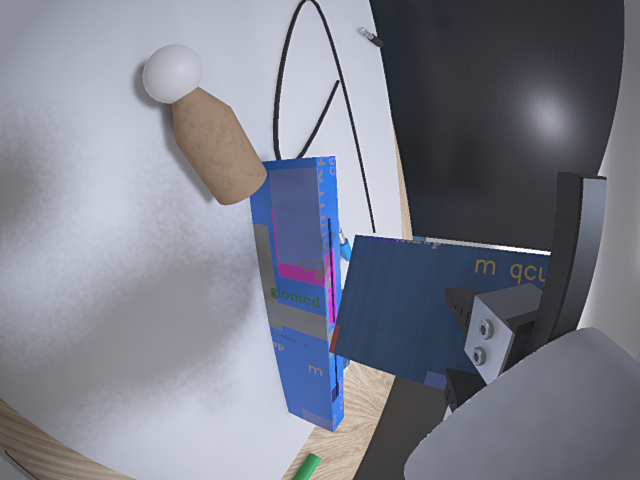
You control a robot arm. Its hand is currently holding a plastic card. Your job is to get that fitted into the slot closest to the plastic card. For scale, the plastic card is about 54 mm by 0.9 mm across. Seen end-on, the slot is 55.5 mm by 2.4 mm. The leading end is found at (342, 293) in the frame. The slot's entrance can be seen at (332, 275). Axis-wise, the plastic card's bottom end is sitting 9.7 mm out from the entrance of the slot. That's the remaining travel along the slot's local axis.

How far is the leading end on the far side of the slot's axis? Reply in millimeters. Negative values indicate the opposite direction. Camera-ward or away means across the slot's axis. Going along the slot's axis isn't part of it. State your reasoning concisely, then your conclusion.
Leading end at (342, 293), slot at (332, 275)
Gap along the axis ≈ 9.7 mm
Pushed straight in, it lands at (323, 289)
Its miss has a component of 5.7 px toward the camera
Scale that way ≈ 0.97 px/mm
Offset = 5.7 / 0.97 = 5.9 mm
=> -5.9
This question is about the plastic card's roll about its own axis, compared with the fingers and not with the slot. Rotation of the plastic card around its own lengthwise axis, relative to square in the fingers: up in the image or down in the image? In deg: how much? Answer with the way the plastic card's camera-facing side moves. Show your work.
Across its leading end, its midline runs from (329, 348) to (354, 237)
Square in the fingers, that would run from (345, 339) to (337, 238)
So it's rolled about 31° up in the image
=> Up, 31 degrees
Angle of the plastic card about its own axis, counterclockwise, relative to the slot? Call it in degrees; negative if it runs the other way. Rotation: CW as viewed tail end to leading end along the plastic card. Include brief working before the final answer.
Across its leading end, its midline runs from (329, 348) to (354, 237)
Matched to the slot, that would run from (345, 339) to (337, 238)
So it's rolled about 31° clockwise
=> -31
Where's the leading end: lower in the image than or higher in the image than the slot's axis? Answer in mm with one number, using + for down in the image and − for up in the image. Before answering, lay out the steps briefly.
Leading end at (342, 293), slot at (332, 275)
Gap along the axis ≈ 9.7 mm
Pushed straight in, it lands at (323, 289)
Its miss has a component of 15.8 px down in the image
Scale that way ≈ 2.13 px/mm
Offset = 15.8 / 2.13 = 7.4 mm
=> 7.4
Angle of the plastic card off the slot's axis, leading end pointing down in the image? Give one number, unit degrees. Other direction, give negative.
-1
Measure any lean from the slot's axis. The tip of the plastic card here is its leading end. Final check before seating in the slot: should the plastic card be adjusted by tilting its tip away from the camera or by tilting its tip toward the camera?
It should be adjusted by tilting its tip 7° toward the camera.
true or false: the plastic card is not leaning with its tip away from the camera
false
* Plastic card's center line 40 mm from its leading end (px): (430, 313)
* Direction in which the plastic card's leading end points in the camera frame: [-0.79, -0.09, 0.61]
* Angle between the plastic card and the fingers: 52 degrees
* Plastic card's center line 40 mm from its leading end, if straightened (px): (432, 311)
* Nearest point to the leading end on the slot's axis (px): (350, 278)
